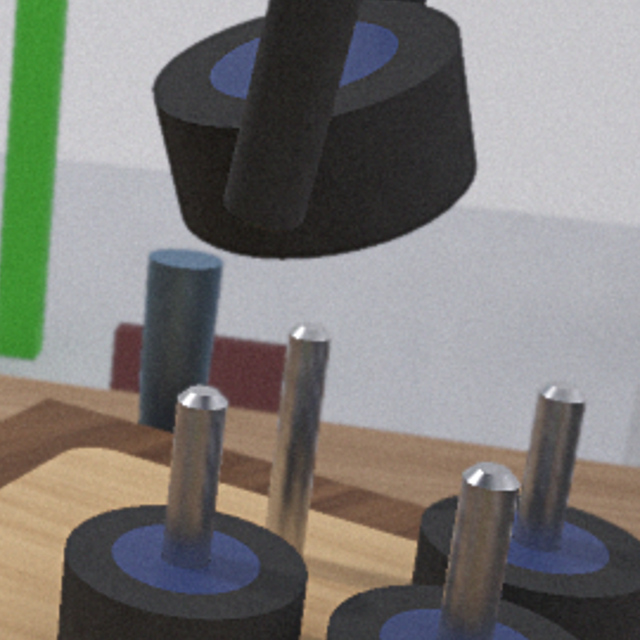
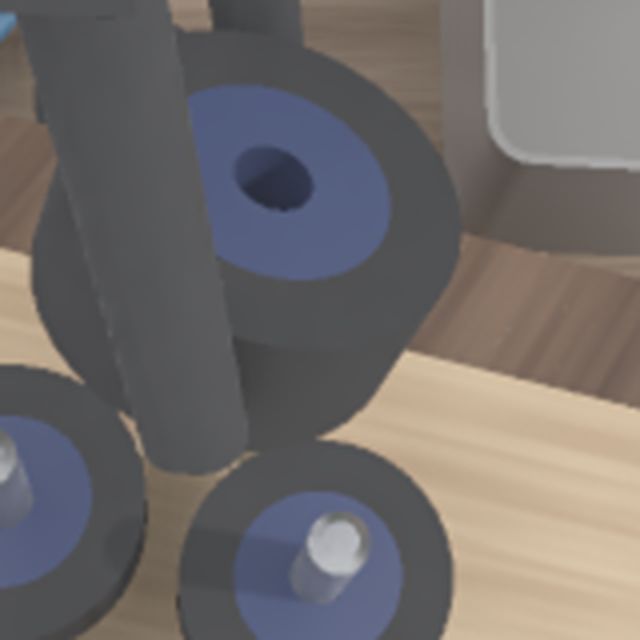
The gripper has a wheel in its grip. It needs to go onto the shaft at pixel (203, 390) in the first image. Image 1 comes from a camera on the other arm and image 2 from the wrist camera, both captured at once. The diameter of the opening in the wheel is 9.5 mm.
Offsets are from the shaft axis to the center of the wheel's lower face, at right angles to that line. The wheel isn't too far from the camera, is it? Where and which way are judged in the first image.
No, it isn't.
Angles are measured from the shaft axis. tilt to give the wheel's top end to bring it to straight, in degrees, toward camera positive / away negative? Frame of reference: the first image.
-16°
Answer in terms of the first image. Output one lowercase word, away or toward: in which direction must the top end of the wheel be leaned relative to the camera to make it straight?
away
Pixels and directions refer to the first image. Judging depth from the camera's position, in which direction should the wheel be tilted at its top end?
Away from the camera's position
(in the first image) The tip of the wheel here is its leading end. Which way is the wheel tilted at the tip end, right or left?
Right
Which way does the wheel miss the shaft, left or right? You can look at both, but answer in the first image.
right
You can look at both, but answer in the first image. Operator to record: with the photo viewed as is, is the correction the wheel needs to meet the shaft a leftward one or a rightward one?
Leftward
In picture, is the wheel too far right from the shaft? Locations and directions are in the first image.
Yes
